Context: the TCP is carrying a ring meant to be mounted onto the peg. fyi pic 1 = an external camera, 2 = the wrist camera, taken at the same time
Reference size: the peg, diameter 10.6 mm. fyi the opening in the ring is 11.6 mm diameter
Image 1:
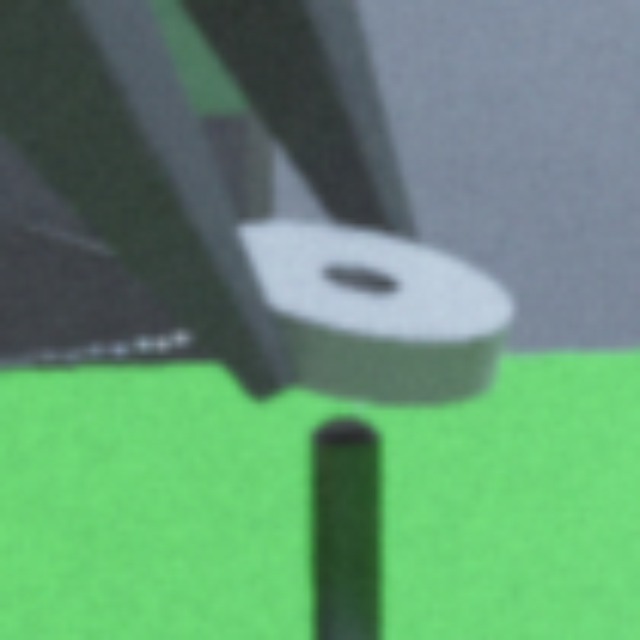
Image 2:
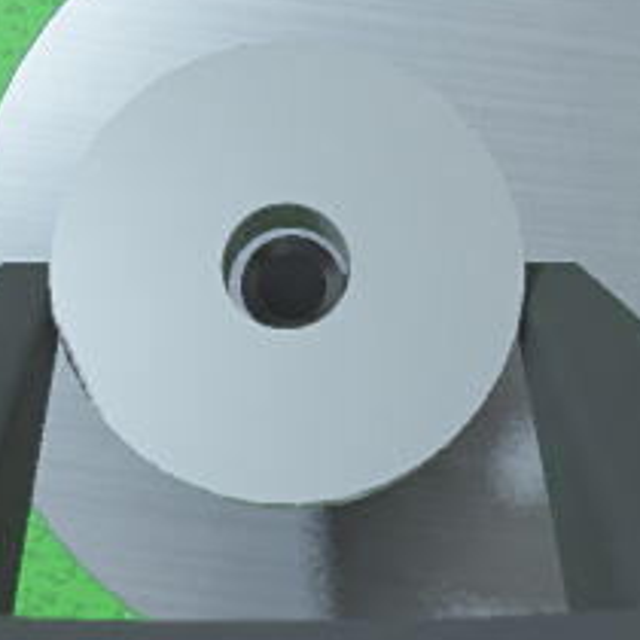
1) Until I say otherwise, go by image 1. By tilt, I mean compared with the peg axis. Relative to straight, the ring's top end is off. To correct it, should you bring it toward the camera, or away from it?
away

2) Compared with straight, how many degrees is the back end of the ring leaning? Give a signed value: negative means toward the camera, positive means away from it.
-3°

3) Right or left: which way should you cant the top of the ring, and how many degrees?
Left, 11 degrees
